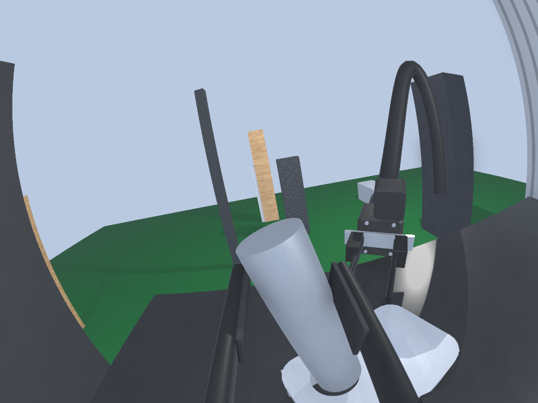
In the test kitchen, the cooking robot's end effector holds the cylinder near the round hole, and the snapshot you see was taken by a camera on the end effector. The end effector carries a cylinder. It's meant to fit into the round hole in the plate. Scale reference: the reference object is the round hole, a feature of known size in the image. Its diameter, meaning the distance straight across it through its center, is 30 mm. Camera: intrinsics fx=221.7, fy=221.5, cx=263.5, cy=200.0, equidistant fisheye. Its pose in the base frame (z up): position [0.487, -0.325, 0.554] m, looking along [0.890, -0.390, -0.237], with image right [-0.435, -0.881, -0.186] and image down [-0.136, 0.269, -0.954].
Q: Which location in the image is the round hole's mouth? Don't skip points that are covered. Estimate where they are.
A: (334, 375)
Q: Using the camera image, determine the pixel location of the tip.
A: (338, 372)
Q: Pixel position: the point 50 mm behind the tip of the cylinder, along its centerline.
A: (311, 321)
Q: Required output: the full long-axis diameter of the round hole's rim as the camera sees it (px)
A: 50 px
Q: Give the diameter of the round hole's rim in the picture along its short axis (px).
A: 39 px
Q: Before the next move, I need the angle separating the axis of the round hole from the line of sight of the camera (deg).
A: 29 degrees
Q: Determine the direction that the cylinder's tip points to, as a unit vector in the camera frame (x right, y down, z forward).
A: [0.43, 0.89, 0.15]
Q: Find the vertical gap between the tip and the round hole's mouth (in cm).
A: 0.53 cm
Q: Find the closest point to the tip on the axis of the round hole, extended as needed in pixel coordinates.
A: (335, 371)
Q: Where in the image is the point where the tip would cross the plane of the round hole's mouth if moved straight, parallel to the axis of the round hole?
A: (338, 376)
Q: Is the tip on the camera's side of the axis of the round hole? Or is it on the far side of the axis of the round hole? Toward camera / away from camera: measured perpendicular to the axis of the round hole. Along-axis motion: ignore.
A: Camera's side
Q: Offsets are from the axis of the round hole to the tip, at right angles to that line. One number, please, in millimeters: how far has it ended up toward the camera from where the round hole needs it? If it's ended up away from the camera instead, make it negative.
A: +1.5 mm
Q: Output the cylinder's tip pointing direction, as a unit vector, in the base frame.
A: [-0.17, -0.20, -0.97]
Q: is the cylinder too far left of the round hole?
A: no
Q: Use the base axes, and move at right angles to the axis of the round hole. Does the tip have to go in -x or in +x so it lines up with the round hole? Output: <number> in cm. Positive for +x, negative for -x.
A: 0.26
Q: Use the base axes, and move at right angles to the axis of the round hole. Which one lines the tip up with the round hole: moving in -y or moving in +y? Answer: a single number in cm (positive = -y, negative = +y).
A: -0.07
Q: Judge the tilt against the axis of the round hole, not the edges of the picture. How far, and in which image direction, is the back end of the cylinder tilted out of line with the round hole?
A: 15° to the left
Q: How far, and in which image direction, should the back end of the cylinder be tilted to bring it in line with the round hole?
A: 15° to the right
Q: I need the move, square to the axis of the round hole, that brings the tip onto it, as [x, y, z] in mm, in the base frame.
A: [2.6, 0.7, 0.0]
